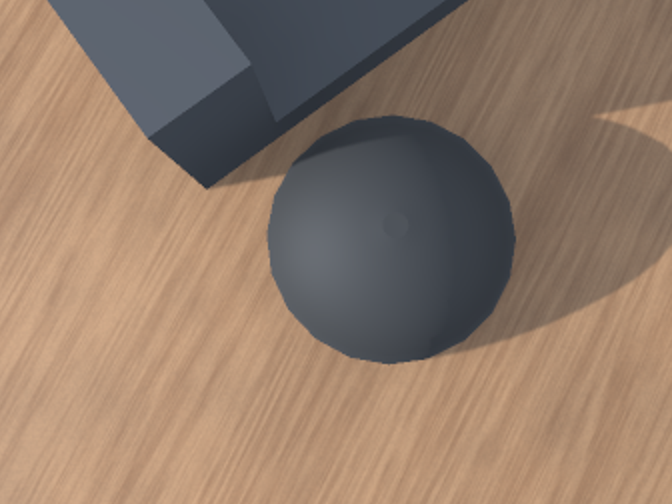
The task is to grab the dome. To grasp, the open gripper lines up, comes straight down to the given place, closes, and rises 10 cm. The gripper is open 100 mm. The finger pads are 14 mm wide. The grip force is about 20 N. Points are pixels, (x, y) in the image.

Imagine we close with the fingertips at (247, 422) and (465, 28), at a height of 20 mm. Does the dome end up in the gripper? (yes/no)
no
